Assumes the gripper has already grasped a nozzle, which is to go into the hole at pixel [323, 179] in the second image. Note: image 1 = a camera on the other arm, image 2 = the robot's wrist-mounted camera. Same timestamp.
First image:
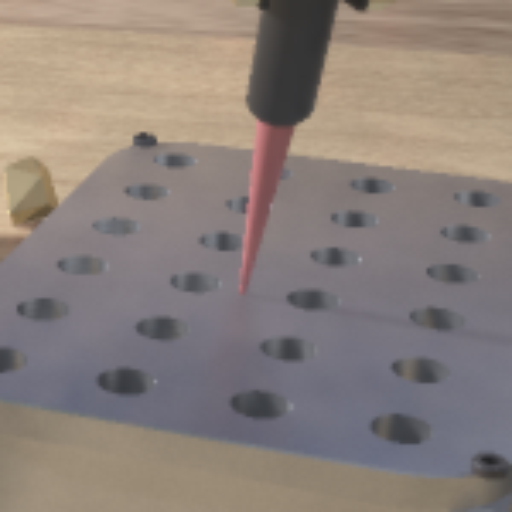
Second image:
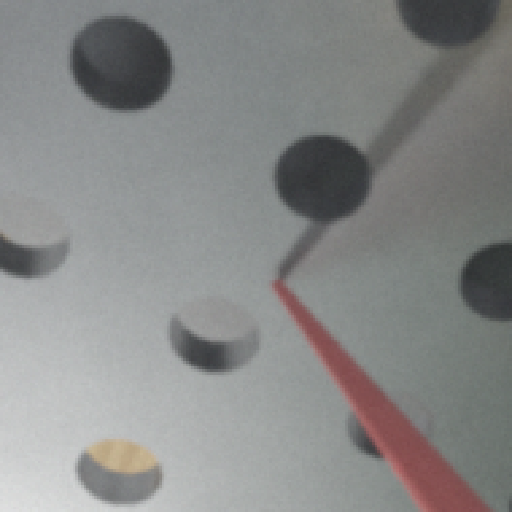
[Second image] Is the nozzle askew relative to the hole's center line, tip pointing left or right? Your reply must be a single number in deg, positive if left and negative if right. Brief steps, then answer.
Tip at (276, 284)
30 mm back along its center line: (419, 465)
If it were straight, that would be at (262, 458)
The difference has a component of 158.9 px right
At about 10.5 px/mm, that's 158.9 / 10.5 = 15.1 mm
Its back end leans asin(15.1 / 30) = 30° that way, so its tip points left
=> +30

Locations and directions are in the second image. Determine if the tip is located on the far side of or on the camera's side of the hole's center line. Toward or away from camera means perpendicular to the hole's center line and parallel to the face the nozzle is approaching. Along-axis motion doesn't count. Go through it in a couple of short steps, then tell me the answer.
The second image: tip at (276, 284), hole at (323, 179)
The first image: tip at (242, 291), hole at (313, 300)
Let g be the gap along the axis, d the offset away from the second image's camera, and s the offset to the right in the second image
s ≈ -4.1 mm
In the second image it looks 11.3 mm out along the axis: 0.49 g + 0.87 d + 0.02 s = 11.3
In the first image it looks 0.3 mm out along the axis: 0.92 g - 0.13 d - 0.36 s = 0.3
Solving: g = 0.5 mm, d = 12.8 mm
=> Far side

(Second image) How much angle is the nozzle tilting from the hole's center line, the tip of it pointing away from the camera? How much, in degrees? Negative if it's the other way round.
-6

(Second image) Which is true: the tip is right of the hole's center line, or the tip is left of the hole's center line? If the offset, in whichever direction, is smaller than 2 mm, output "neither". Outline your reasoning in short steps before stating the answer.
Tip at (276, 284), hole at (323, 179)
Gap along the axis ≈ 0.5 mm
Pushed straight in, it lands at (277, 281)
Its miss has a component of 39.1 px left
Scale that way ≈ 9.59 px/mm
Offset = 39.1 / 9.59 = 4.1 mm
=> Left
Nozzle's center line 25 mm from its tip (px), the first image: (259, 205)
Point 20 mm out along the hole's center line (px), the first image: (328, 196)
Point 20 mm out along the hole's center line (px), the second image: (317, 285)
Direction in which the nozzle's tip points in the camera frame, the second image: [-0.51, -0.67, 0.54]
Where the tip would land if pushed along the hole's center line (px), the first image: (242, 294)
